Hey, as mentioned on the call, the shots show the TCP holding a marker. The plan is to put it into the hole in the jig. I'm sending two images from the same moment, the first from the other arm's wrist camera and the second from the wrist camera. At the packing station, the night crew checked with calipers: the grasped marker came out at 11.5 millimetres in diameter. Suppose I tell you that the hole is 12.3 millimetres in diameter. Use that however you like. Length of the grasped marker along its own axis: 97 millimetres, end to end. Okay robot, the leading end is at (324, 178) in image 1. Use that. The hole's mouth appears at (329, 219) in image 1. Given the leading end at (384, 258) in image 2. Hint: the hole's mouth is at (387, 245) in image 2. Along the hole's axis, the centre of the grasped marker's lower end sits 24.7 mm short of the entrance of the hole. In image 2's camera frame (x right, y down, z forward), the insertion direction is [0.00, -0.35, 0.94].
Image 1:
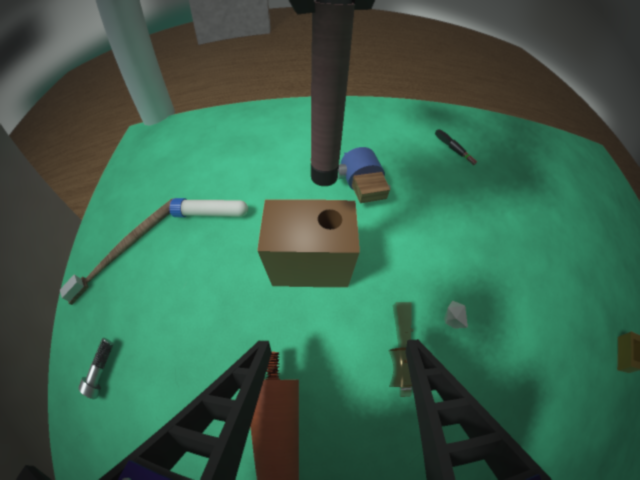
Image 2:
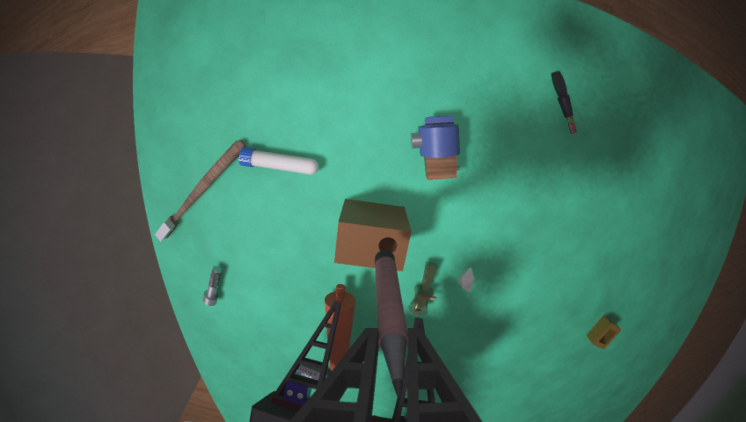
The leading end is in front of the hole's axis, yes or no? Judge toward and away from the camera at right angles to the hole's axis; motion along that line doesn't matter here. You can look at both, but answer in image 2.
yes

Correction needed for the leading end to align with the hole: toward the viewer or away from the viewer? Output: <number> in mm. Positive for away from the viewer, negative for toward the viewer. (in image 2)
4.9

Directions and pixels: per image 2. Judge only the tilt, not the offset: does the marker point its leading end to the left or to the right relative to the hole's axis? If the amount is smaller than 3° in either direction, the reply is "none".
none

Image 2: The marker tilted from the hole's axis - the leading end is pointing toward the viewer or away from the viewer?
away

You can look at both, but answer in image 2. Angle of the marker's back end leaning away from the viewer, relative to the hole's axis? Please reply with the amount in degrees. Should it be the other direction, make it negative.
-2
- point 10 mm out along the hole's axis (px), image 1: (331, 207)
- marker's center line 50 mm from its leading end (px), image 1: (330, 66)
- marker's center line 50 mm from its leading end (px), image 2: (390, 309)
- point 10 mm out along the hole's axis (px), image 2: (388, 253)
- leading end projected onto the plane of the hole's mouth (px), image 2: (383, 239)
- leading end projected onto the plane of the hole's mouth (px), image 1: (322, 212)
